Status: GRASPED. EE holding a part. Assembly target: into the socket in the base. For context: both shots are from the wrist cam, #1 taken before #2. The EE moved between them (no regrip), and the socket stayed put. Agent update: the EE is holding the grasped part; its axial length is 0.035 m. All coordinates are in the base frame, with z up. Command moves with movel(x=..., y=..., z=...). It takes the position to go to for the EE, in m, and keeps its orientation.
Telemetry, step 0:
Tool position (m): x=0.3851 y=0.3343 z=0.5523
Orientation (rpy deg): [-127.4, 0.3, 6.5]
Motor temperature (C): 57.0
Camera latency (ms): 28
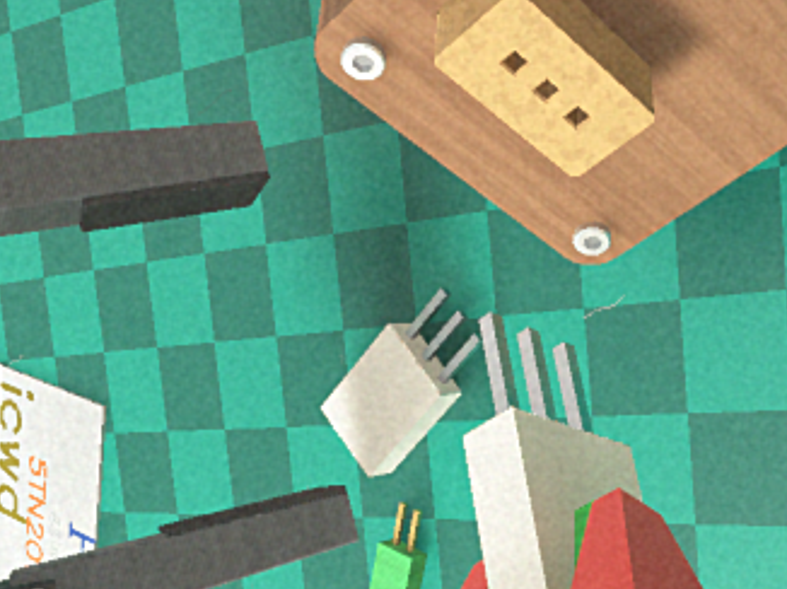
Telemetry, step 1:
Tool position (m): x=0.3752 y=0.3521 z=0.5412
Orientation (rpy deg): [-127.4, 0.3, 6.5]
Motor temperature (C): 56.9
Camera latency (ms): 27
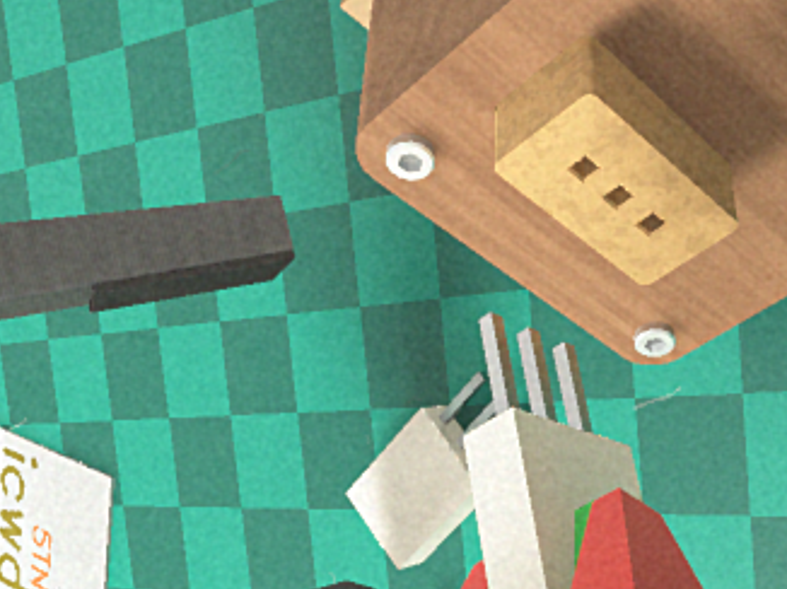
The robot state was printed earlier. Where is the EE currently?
x=0.3752 y=0.3521 z=0.5412
